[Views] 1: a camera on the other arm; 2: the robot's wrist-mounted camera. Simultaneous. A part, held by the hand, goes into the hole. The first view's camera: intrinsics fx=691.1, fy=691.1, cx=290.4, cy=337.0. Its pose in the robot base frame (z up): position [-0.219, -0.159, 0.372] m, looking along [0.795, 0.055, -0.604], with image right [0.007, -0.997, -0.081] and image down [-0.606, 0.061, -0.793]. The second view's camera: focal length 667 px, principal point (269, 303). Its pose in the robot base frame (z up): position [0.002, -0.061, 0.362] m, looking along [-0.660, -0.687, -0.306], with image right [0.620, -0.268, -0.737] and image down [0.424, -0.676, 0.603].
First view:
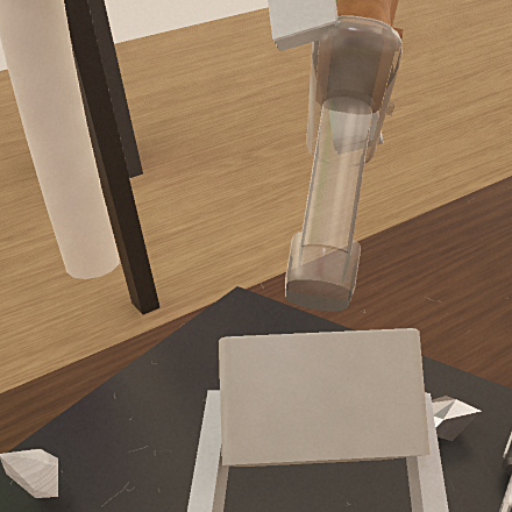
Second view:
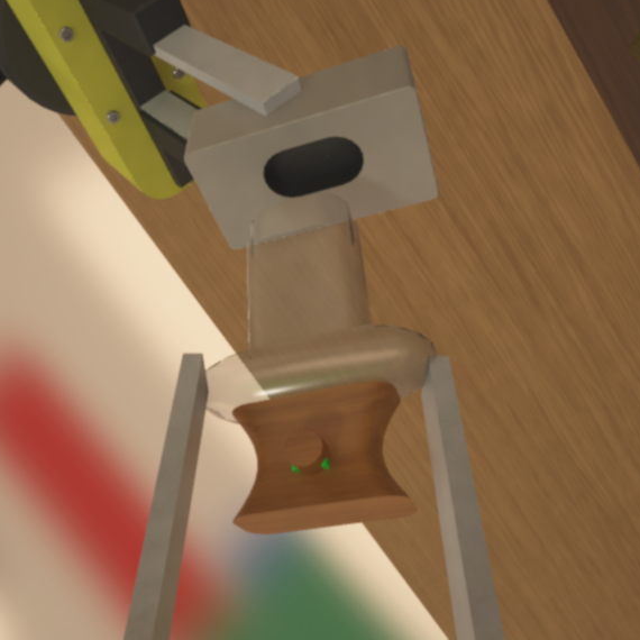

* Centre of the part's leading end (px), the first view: (317, 296)
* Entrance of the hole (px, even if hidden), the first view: (298, 361)
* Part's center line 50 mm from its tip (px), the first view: (353, 67)
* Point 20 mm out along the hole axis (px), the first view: (293, 264)
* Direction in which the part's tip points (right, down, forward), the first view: [-0.16, 0.97, -0.19]
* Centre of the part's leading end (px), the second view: (300, 216)
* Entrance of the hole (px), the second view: (313, 168)
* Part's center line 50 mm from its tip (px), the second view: (316, 413)
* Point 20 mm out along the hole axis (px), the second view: (314, 220)
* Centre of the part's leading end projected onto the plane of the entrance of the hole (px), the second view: (300, 186)
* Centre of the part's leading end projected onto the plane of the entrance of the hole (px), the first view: (321, 356)

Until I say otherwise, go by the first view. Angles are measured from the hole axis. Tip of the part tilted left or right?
Left

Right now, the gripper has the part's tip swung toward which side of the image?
Left

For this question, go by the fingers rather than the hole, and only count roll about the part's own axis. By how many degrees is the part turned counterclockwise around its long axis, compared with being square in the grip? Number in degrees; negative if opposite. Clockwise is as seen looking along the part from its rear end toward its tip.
17

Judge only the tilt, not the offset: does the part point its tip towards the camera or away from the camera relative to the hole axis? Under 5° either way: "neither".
neither

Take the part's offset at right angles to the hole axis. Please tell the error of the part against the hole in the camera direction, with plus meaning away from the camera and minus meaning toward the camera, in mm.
-4.5 mm

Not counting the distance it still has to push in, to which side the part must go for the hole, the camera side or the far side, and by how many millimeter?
To the far side, 4.5 mm.

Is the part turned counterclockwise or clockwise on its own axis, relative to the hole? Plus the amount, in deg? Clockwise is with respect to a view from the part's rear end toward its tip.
0°

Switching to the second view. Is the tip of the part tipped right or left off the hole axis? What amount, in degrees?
Left, 3°

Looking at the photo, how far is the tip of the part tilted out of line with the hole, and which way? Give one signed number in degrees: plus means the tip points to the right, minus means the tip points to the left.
-3°
